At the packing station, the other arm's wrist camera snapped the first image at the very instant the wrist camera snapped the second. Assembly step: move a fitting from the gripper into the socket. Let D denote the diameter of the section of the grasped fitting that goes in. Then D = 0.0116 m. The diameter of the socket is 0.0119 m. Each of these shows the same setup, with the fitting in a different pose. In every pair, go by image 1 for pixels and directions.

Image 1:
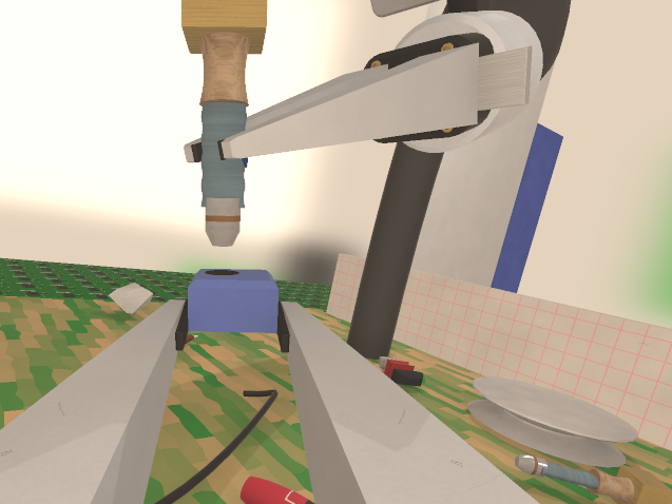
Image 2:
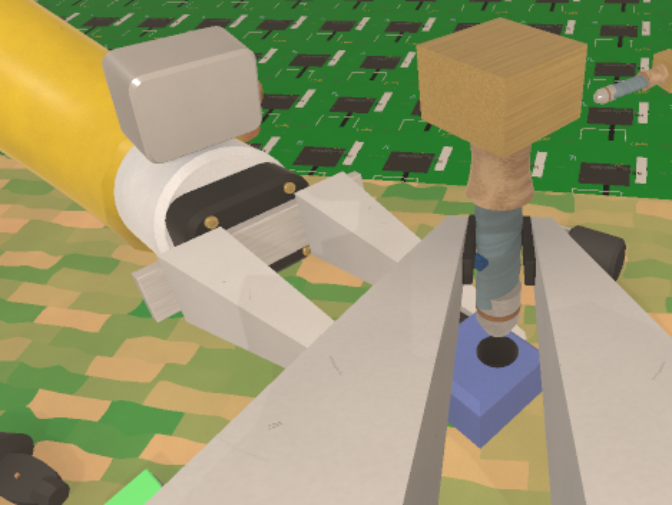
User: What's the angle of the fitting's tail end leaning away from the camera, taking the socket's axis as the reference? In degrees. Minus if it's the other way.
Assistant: 0
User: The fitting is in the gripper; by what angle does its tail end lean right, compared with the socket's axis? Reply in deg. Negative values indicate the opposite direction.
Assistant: 0
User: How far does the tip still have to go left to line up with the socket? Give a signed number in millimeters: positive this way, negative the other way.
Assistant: 0.0
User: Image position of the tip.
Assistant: (222, 245)
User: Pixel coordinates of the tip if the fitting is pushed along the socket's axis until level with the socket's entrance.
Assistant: (221, 272)

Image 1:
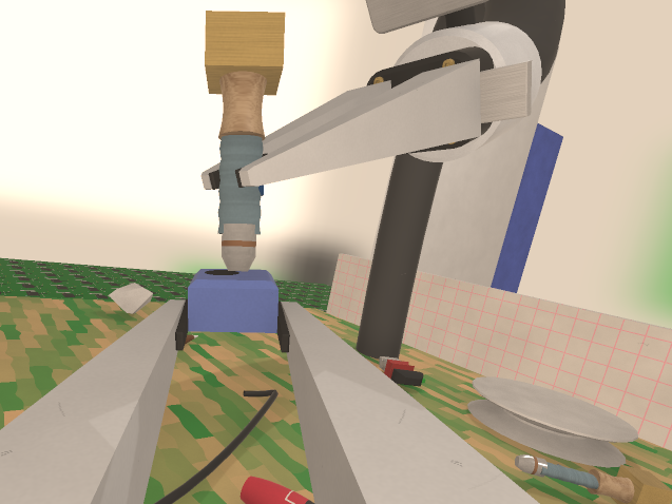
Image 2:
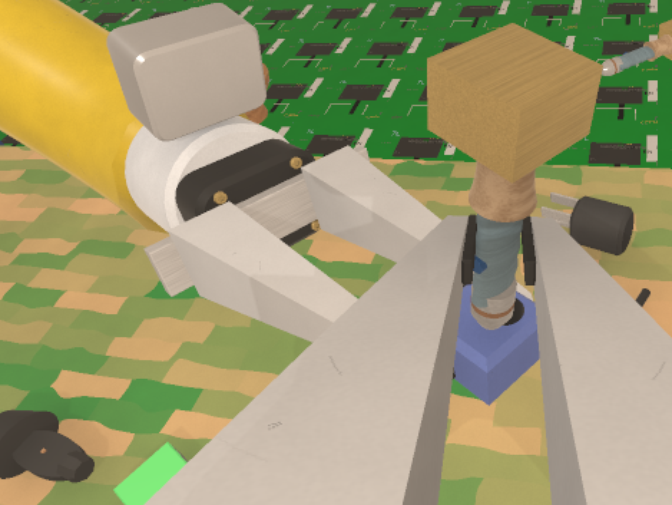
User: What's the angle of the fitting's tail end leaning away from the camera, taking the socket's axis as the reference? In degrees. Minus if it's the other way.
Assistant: 8
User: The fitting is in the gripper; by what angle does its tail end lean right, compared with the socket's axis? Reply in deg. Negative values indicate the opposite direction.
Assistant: 0
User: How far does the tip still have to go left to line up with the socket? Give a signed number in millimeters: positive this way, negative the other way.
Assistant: 5.5
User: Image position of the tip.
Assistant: (238, 270)
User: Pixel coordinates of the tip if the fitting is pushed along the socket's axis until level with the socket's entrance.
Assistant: (238, 272)

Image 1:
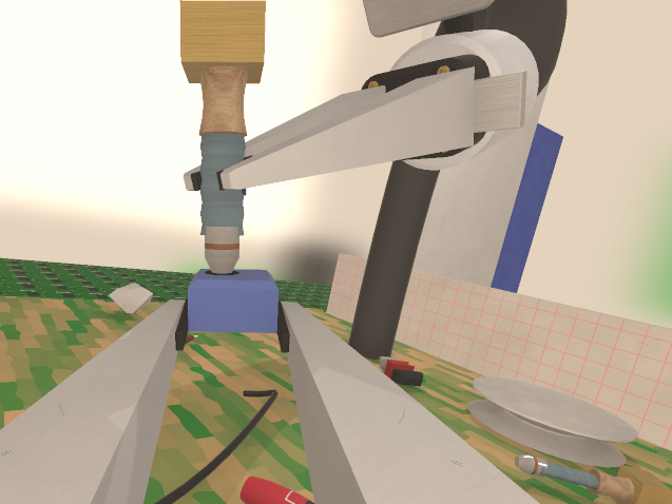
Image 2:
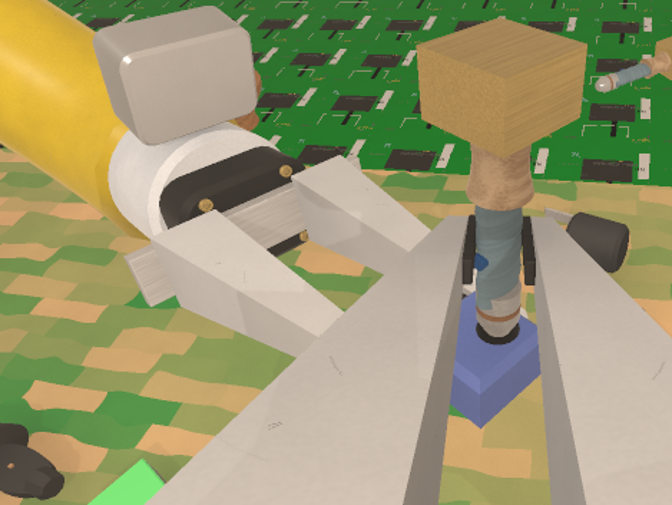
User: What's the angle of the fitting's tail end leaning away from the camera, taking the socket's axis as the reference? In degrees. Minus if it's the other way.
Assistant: 0
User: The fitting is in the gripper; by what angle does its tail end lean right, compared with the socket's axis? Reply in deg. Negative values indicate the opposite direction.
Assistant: 0
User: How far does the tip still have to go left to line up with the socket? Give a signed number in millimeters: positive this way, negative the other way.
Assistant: 0.0
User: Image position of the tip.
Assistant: (221, 272)
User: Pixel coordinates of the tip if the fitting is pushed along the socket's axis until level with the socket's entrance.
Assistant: (221, 272)

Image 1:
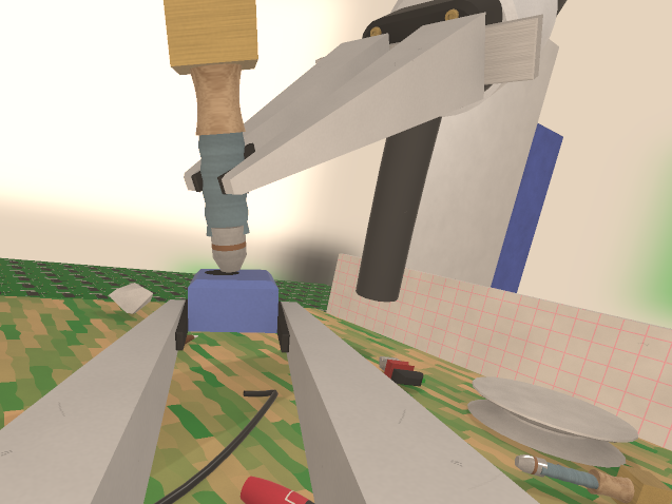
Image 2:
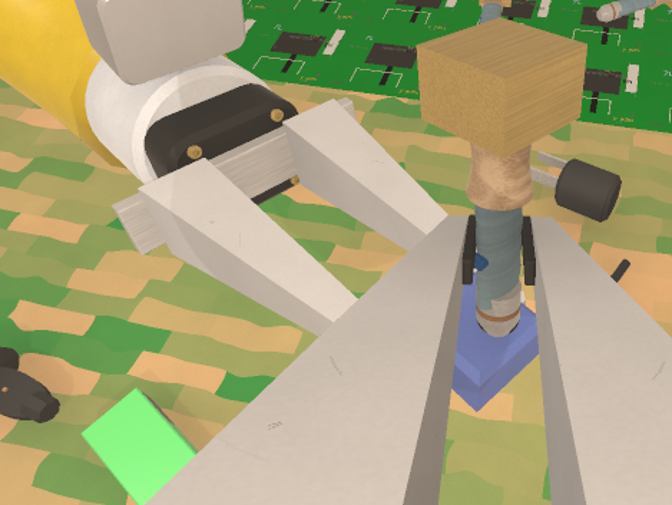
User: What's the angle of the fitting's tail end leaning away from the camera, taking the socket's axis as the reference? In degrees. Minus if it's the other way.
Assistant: -9
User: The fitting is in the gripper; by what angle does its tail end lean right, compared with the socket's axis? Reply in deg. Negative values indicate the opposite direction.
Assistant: -5
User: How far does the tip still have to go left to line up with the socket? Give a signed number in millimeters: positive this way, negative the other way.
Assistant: 2.9
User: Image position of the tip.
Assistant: (230, 269)
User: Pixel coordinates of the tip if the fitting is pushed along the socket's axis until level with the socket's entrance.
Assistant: (230, 271)

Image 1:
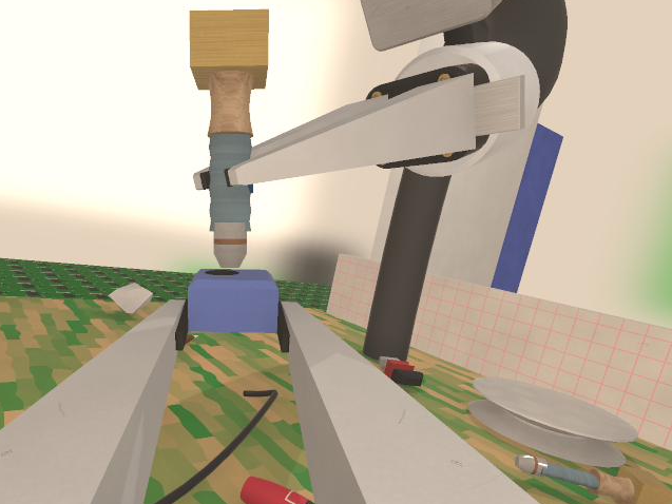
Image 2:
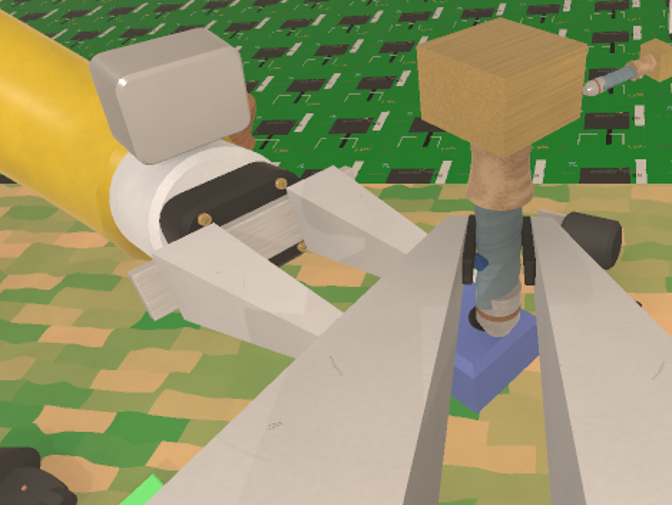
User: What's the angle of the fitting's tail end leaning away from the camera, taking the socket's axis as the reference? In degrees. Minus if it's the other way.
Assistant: 3
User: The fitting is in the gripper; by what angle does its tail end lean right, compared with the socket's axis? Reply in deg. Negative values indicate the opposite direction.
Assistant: -1
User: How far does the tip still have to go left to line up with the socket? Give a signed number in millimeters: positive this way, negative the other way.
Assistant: 2.8
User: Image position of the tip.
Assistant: (230, 267)
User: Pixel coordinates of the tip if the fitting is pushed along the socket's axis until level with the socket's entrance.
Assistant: (230, 270)
